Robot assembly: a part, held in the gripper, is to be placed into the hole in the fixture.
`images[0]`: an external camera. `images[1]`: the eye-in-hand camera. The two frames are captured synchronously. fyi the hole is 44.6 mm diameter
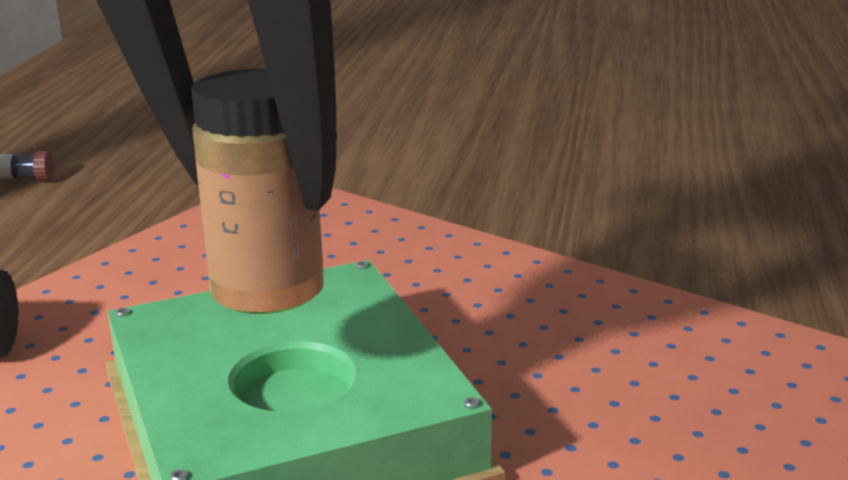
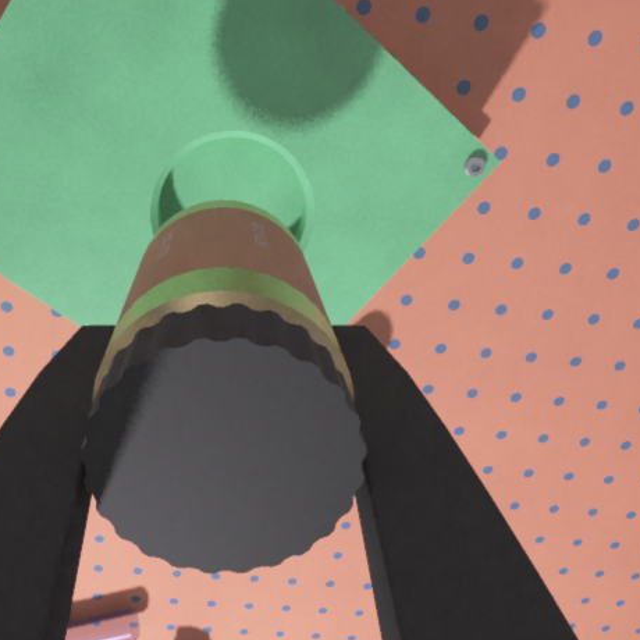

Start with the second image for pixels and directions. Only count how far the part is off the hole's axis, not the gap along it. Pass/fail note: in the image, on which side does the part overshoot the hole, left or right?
Left
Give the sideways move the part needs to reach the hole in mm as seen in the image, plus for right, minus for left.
+4.2 mm
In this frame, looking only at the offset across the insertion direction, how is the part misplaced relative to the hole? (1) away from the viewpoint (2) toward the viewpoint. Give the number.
1
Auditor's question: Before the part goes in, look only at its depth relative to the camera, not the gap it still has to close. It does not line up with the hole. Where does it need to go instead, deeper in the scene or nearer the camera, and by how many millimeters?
Nearer the camera, 5.5 mm
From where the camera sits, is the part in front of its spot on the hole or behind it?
behind
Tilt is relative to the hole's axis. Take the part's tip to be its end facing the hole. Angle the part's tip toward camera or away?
toward
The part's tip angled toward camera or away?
away
